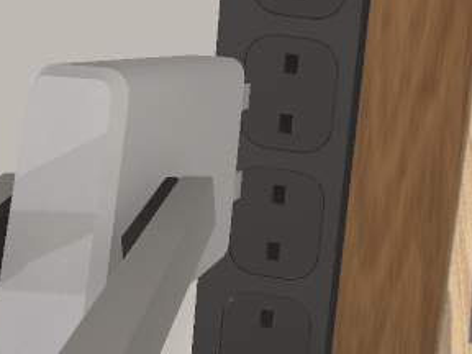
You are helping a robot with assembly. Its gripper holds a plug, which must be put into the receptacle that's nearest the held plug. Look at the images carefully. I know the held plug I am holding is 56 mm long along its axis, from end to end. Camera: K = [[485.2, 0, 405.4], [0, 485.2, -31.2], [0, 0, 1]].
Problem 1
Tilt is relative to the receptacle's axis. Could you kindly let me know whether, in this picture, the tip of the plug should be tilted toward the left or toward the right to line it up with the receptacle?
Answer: The tip should be tilted toward the left.
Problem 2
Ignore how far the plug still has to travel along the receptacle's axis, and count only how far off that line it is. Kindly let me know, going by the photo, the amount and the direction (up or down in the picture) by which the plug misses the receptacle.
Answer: Up, 4.3 mm
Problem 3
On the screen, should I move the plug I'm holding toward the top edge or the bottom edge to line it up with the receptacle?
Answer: bottom
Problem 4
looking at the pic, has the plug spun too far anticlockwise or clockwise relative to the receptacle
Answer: anticlockwise
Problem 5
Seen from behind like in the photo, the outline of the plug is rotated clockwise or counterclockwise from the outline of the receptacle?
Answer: counterclockwise
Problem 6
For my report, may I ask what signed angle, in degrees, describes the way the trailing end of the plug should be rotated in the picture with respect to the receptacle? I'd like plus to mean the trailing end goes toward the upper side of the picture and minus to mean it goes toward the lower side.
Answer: -13°
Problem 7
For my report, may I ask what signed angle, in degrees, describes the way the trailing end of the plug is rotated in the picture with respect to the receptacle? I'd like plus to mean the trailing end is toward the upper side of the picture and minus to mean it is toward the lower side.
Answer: +13°
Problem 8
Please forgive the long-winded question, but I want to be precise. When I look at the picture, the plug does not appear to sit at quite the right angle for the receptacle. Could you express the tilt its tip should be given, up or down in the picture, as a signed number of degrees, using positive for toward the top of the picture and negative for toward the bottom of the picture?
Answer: +13°
